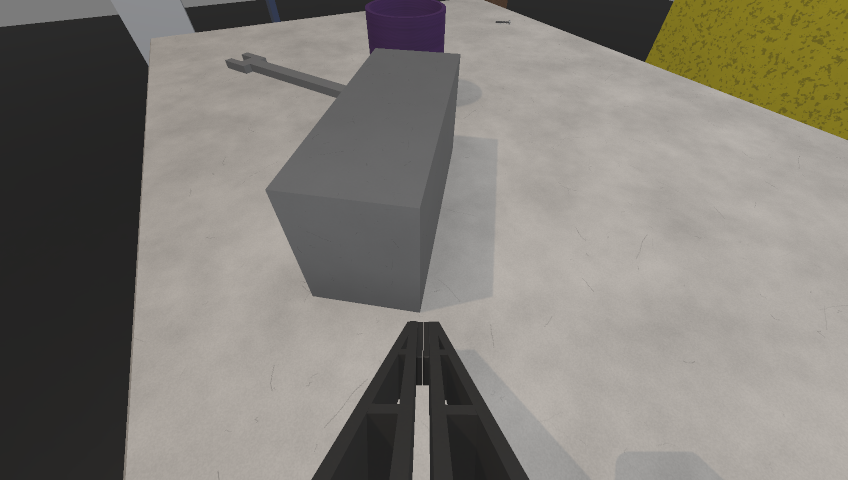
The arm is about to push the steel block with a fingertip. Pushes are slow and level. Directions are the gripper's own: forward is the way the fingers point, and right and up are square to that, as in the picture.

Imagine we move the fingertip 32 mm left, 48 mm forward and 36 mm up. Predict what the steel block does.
It slides, and turns clockwise by about 10° (seen from above).

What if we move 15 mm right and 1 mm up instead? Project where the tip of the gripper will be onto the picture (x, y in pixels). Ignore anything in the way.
(459, 332)
